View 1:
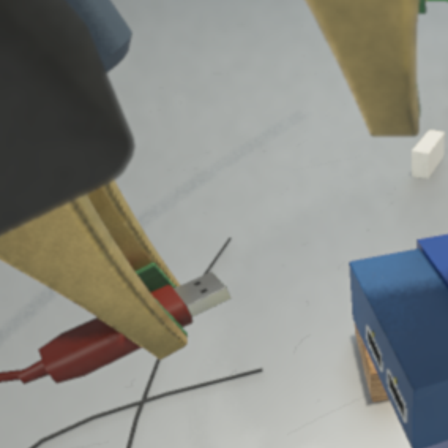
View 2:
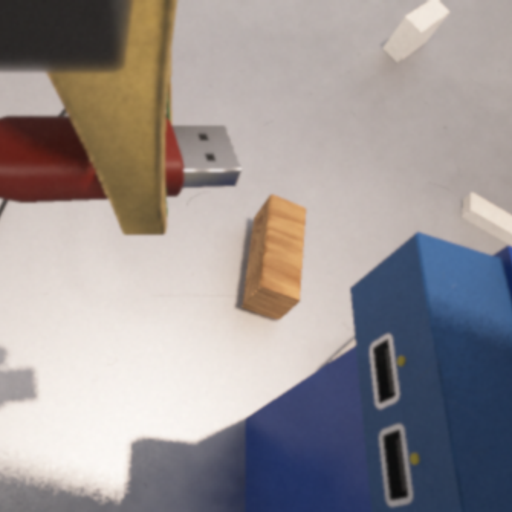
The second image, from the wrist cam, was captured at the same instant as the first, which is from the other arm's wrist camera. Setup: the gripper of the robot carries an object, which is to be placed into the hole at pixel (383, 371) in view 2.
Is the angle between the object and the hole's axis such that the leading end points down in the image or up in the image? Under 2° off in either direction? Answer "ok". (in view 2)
Up

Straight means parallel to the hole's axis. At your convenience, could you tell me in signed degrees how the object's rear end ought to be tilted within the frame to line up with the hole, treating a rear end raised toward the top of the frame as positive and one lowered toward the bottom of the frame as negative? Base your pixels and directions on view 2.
+18°

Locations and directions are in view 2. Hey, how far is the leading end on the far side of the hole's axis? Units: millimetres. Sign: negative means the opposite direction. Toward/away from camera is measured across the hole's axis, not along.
21.7
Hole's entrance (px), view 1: [374, 348]
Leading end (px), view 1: [221, 284]
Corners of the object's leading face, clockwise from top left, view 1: [212, 270], [227, 286], [232, 298], [217, 282]
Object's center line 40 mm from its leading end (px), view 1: [76, 352]
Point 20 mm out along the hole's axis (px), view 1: [301, 366]
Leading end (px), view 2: [231, 155]
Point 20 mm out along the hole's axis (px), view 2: [296, 353]
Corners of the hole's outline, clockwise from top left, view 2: [372, 347], [388, 337], [396, 396], [379, 404]
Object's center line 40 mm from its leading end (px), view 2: [19, 159]
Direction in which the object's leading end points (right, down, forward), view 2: [0.94, -0.15, 0.32]
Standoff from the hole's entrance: 35.5 mm
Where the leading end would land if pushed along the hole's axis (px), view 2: [376, 204]
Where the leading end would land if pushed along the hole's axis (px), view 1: [338, 262]
